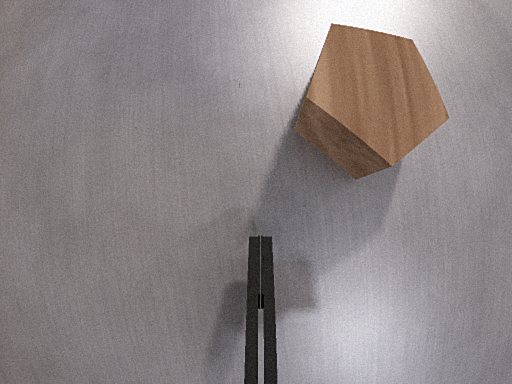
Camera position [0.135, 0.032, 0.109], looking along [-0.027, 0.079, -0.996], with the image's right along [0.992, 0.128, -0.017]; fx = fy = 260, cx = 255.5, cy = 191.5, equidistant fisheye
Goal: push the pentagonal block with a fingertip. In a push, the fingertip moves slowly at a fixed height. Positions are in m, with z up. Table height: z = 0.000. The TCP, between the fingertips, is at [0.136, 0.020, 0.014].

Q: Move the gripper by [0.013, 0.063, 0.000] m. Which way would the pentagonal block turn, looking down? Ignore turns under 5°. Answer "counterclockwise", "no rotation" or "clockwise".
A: clockwise

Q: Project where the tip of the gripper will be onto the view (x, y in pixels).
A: [312, 90]

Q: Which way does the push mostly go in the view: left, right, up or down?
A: up

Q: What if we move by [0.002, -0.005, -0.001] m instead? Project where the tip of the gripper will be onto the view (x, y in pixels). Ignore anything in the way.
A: [263, 257]

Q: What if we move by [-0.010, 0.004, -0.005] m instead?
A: [237, 229]
